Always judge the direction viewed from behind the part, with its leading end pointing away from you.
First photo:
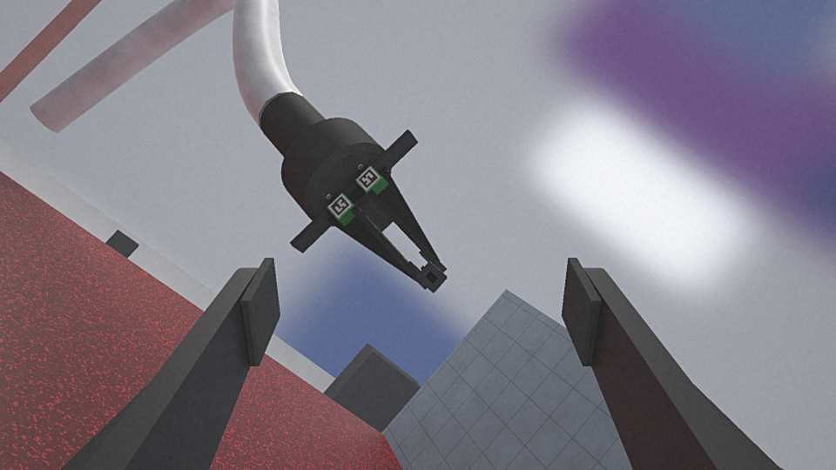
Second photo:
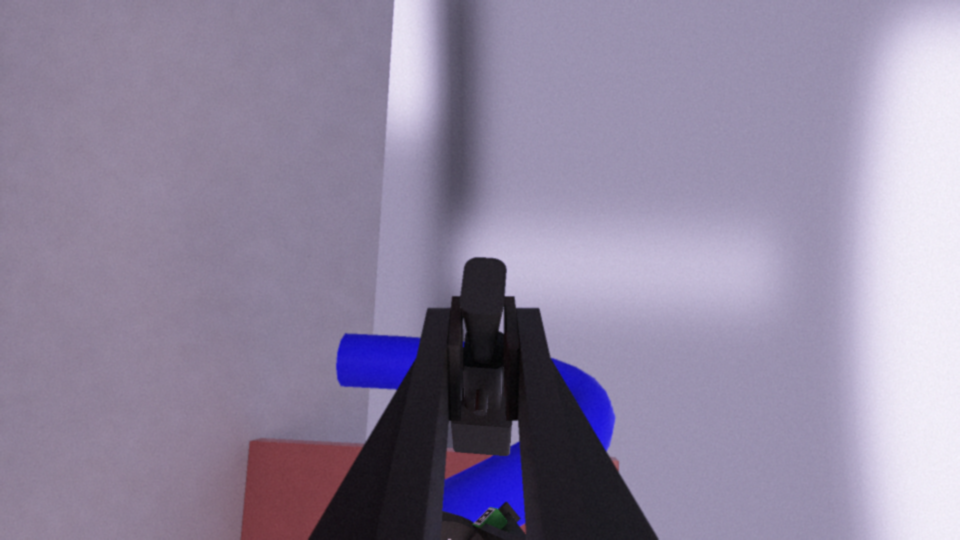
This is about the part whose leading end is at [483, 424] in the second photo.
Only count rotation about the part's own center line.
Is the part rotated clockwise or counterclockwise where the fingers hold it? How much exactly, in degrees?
Clockwise, 5°
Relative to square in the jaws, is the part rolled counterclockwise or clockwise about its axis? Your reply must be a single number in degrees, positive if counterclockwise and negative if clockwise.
-5
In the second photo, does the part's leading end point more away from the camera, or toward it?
Away
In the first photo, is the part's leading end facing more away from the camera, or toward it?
Toward
